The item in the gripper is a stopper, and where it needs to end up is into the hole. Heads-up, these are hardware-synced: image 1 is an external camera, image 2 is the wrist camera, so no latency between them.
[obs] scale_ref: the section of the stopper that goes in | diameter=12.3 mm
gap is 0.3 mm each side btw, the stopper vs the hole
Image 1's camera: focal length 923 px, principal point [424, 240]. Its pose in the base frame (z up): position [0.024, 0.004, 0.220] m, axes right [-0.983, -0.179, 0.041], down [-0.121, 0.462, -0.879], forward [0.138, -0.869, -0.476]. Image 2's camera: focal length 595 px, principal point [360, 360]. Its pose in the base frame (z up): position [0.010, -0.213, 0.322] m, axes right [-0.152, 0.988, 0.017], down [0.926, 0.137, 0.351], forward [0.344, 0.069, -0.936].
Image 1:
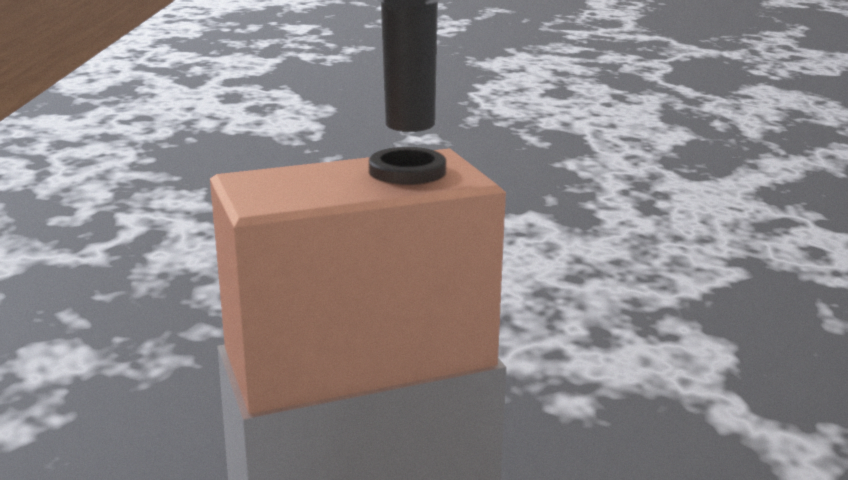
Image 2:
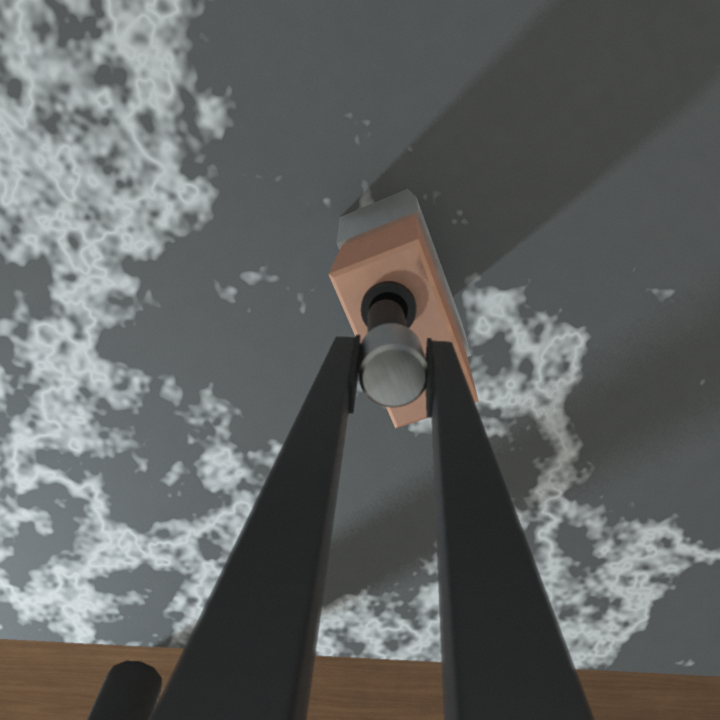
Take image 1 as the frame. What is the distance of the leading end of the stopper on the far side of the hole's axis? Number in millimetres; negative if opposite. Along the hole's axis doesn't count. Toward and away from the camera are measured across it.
+0.6
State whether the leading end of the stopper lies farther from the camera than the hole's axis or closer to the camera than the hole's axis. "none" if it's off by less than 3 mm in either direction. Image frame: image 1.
none
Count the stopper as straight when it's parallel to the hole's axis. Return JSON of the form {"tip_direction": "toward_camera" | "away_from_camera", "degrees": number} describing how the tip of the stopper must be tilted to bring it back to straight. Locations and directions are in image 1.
{"tip_direction": "toward_camera", "degrees": 4}
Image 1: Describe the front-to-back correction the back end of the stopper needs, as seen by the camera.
Leaning away from the camera
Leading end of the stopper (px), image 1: [410, 123]
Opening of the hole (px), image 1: [407, 158]
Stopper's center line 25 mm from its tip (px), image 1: [409, 15]
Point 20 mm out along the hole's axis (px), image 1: [407, 73]
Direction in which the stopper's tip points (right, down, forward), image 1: [0.00, 0.89, 0.46]
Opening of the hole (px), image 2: [388, 310]
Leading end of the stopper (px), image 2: [385, 317]
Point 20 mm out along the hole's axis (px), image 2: [386, 331]
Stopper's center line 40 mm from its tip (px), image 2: [392, 368]
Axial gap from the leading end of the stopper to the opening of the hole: 8.3 mm
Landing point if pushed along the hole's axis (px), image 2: [386, 309]
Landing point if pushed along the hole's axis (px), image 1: [410, 157]
